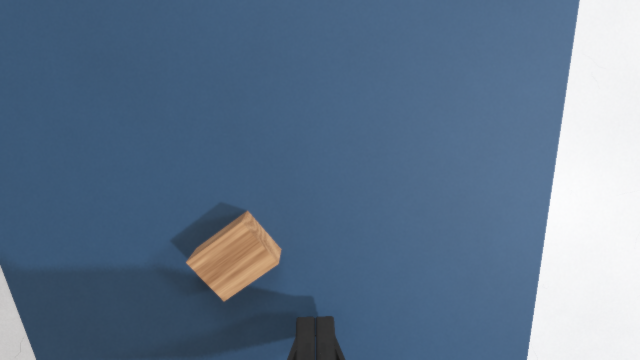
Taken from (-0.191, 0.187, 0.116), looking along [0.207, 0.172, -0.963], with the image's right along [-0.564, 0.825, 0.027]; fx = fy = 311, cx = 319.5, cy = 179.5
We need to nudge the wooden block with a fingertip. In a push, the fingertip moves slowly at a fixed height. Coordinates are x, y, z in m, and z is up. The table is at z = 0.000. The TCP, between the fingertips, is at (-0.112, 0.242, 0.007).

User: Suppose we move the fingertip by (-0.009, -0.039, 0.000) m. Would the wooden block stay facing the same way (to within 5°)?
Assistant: Yes
